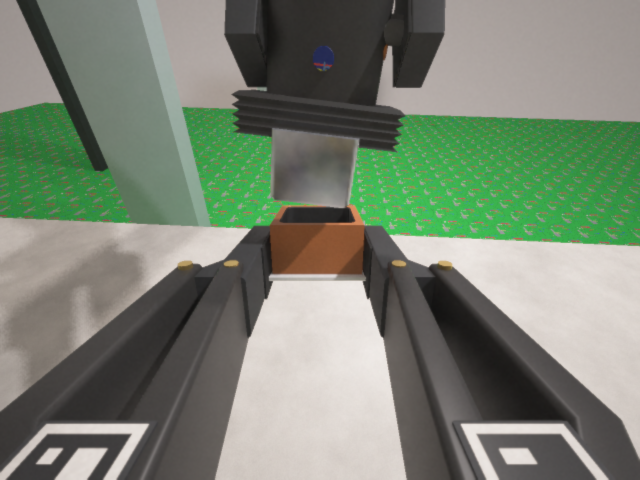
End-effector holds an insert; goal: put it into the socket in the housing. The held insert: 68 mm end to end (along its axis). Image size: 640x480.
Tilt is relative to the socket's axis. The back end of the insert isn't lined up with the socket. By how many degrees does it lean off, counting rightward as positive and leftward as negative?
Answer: +6°
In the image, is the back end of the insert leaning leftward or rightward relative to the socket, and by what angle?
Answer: Rightward, 6°
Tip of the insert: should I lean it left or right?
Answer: Right.
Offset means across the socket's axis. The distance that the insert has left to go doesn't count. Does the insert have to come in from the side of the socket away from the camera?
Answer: No
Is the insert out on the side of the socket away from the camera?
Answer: No
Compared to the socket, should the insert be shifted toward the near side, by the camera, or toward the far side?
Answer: Toward the far side, 16.4 mm.
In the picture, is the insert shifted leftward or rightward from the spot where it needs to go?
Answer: It's shifted leftward.
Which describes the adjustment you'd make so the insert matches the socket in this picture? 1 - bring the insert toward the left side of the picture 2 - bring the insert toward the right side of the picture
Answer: 2
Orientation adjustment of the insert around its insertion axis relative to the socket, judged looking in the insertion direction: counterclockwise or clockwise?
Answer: counterclockwise
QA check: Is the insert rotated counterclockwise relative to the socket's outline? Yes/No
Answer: No
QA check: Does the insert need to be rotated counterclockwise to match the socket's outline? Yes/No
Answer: Yes
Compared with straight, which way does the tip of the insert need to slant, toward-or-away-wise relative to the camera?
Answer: Toward the camera
